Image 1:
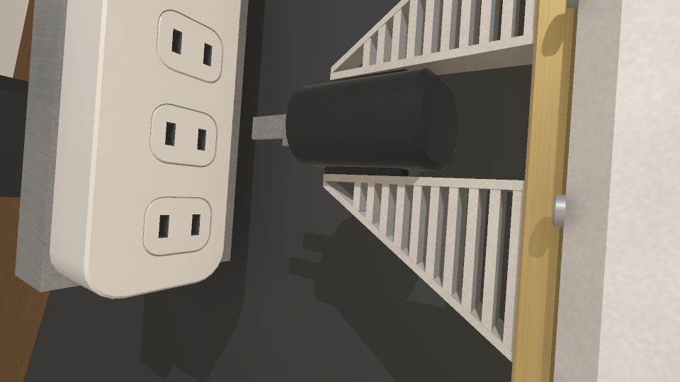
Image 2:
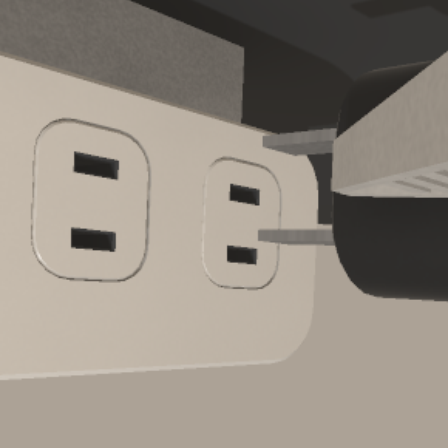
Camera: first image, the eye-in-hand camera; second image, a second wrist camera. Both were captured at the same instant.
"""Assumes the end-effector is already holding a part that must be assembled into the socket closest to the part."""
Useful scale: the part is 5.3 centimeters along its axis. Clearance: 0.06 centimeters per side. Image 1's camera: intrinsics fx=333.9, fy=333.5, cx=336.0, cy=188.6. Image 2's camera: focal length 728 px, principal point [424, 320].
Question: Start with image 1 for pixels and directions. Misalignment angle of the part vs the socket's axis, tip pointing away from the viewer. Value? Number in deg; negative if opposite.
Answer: 0
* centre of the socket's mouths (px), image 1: [186, 137]
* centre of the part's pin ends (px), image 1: [269, 132]
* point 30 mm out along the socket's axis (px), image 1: [239, 134]
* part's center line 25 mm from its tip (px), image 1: [336, 128]
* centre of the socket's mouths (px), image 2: [95, 203]
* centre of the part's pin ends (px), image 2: [275, 191]
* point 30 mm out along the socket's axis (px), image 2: [211, 197]
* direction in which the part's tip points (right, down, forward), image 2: [-0.83, -0.06, 0.55]
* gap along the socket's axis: 43 mm
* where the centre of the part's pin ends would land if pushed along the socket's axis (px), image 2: [95, 201]
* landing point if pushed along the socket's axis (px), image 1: [187, 137]
